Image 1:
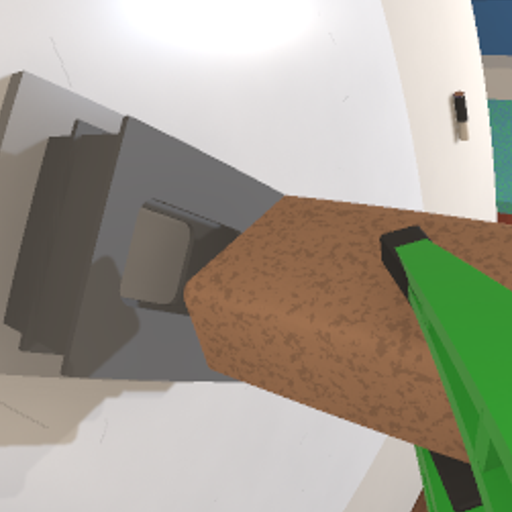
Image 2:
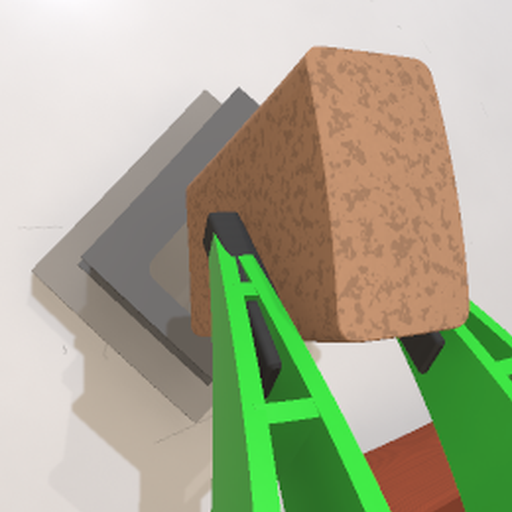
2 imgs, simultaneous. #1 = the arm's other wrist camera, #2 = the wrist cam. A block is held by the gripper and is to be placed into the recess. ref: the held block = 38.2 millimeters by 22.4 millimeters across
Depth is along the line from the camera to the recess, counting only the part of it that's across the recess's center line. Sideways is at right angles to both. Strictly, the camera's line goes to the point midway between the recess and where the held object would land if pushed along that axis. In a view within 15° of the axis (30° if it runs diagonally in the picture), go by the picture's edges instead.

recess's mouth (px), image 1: (188, 265)
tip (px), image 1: (252, 279)
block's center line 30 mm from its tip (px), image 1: (381, 309)
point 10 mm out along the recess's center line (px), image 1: (218, 271)
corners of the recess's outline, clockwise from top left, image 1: (142, 194), (247, 233), (225, 322), (115, 304)
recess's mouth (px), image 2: (220, 247)
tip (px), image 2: (231, 257)
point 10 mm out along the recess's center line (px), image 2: (231, 242)
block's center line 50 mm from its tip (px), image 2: (331, 215)
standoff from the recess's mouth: 26.6 mm
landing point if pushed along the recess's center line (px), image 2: (202, 268)
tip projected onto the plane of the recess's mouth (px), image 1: (166, 259)
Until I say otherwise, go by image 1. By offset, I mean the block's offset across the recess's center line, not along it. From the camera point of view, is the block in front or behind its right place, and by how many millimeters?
In front, 8.5 mm
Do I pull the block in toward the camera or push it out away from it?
Push it out away from the camera, 8.5 mm.
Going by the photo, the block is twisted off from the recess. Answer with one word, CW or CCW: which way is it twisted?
CCW
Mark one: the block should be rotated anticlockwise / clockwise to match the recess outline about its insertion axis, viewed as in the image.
clockwise
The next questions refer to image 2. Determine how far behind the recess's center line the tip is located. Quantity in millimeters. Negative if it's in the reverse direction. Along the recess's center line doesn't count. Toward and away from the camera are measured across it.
-7.7
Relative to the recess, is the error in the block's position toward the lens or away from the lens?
Toward the lens
